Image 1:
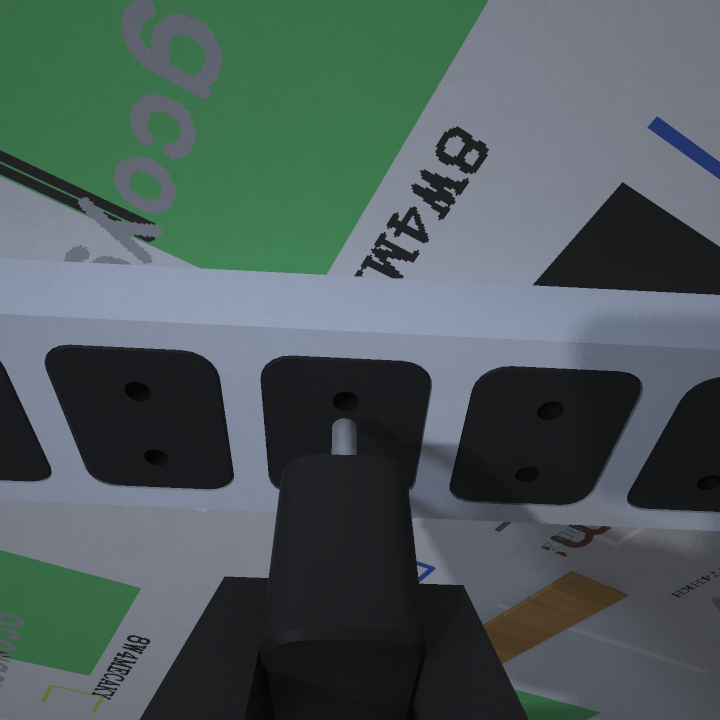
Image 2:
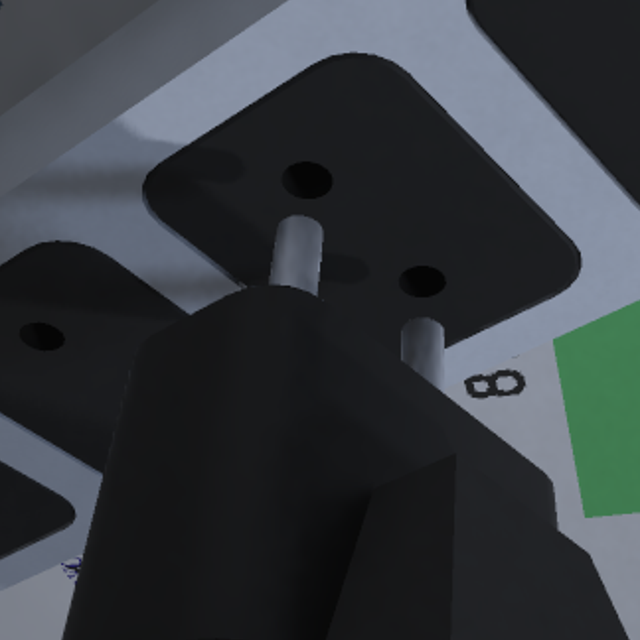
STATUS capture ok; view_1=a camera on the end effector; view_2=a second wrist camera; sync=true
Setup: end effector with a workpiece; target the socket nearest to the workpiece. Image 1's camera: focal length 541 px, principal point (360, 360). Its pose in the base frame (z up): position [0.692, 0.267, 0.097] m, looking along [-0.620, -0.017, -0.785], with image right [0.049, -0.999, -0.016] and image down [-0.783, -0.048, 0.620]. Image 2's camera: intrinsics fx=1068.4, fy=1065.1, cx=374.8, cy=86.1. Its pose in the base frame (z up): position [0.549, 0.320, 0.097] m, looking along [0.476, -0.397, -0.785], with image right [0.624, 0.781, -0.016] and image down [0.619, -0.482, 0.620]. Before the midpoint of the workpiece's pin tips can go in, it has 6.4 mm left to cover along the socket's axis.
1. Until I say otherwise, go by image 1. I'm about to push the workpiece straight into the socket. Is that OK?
Yes. It's lined up and straight, so guide it straight in.
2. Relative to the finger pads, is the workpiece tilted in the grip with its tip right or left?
Left
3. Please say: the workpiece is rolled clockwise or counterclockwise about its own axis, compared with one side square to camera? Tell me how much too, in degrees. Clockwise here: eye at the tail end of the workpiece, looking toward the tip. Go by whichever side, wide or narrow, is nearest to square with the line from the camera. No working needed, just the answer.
Clockwise, 1°
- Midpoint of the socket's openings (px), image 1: (344, 435)
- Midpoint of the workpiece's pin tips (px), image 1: (343, 459)
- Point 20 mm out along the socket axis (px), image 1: (339, 518)
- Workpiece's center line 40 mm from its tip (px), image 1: (341, 679)
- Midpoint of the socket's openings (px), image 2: (367, 233)
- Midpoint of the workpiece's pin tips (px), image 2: (364, 279)
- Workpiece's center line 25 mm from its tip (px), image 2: (350, 519)
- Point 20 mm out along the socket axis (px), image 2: (362, 396)
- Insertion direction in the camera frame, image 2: [0.02, -0.62, 0.78]
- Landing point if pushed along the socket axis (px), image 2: (365, 233)
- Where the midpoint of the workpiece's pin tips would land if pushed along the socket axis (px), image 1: (344, 435)
